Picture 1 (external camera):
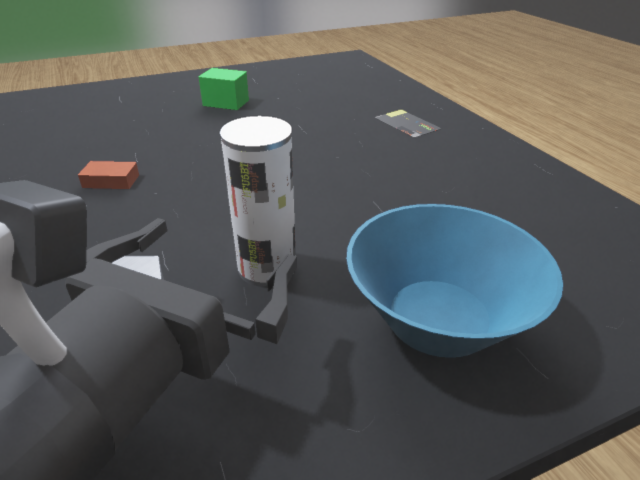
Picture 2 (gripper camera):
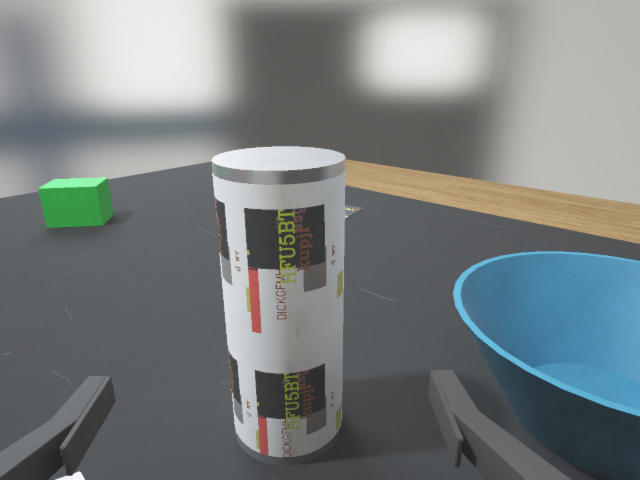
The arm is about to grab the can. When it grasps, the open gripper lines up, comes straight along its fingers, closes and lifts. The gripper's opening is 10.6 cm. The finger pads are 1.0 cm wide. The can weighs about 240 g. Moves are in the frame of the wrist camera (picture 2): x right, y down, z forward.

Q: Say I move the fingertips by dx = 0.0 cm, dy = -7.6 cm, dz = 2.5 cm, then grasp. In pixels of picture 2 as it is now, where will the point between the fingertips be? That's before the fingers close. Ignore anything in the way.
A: (277, 170)

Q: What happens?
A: It's held firmly, and lifts cleanly.
